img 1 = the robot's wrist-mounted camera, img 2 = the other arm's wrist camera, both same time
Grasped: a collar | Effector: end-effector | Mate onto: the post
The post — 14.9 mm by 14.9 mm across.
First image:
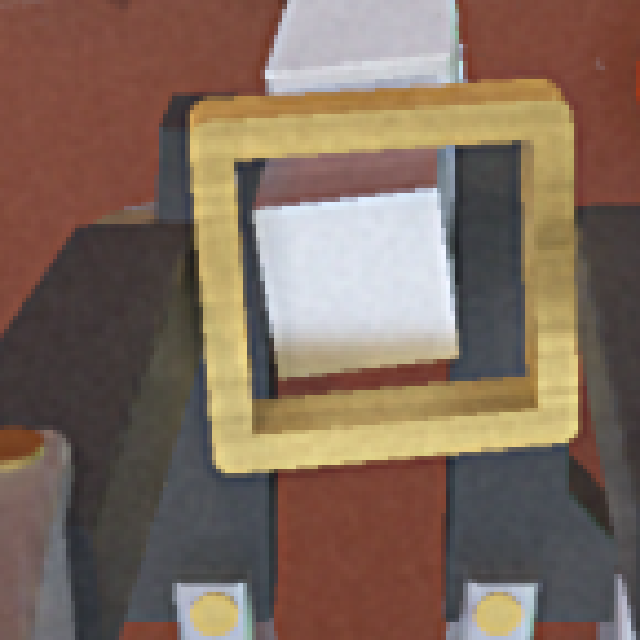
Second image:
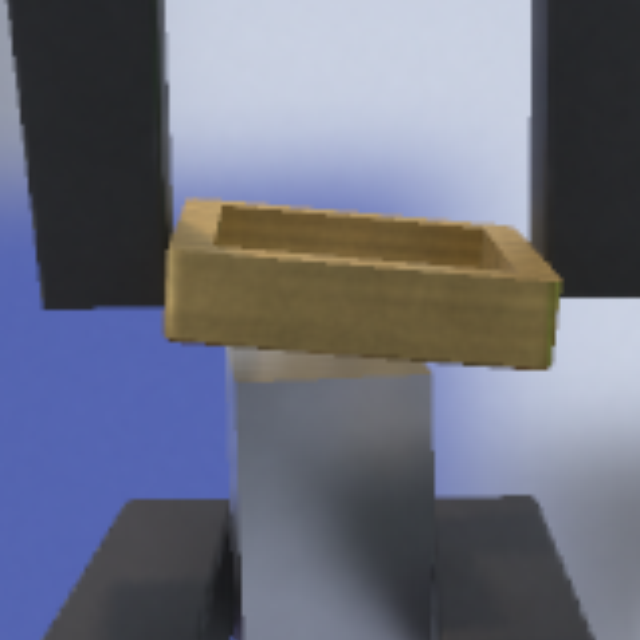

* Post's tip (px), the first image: (357, 285)
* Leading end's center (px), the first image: (384, 259)
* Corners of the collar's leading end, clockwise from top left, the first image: (188, 99), (557, 76), (564, 406), (215, 438)
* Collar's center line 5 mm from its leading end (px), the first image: (389, 281)
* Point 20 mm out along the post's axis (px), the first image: (347, 385)
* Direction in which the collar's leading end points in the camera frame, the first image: [-0.18, -0.28, 0.94]
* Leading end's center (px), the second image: (352, 319)
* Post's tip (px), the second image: (324, 356)
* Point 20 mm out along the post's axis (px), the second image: (319, 101)
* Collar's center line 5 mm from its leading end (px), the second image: (357, 258)
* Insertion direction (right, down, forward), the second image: [0.00, 0.97, 0.23]
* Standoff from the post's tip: 2 mm
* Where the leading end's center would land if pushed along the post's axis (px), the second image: (352, 347)
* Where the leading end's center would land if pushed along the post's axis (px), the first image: (384, 249)

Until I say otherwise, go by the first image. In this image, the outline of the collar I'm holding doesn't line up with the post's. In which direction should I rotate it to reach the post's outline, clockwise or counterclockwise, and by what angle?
Counterclockwise, 5°.

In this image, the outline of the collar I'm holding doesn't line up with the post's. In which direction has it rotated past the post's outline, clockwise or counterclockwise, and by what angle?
Clockwise, 5°.

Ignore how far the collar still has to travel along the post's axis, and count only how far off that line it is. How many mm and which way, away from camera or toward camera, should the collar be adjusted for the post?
3 mm away from the camera.

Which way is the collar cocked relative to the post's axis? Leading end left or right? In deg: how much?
Left, 6°

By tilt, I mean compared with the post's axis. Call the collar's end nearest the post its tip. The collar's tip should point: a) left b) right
b

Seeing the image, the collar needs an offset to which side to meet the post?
The left

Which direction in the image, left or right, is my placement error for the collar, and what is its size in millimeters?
Right, 2 mm
